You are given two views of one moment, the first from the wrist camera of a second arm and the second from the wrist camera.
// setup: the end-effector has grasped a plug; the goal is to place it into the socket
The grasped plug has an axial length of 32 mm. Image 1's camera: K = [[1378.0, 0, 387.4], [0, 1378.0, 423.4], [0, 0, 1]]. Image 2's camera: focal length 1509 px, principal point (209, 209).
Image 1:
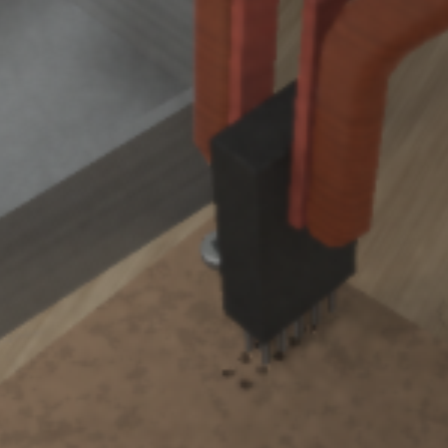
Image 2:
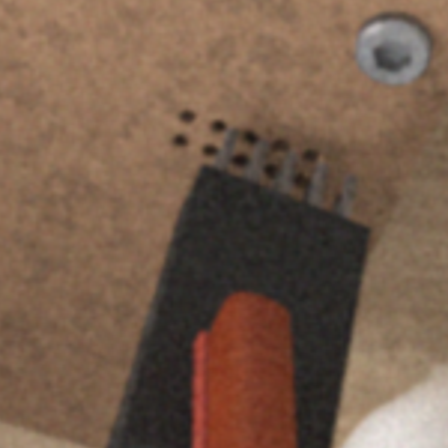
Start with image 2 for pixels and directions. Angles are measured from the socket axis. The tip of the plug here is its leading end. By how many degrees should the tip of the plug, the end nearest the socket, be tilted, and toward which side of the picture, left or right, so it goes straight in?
2° to the left
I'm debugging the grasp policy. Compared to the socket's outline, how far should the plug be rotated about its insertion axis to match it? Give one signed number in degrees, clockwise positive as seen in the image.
-4°
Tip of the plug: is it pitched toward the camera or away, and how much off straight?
Toward, 5°
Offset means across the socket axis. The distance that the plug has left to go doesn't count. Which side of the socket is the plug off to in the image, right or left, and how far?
Right, 3.5 mm
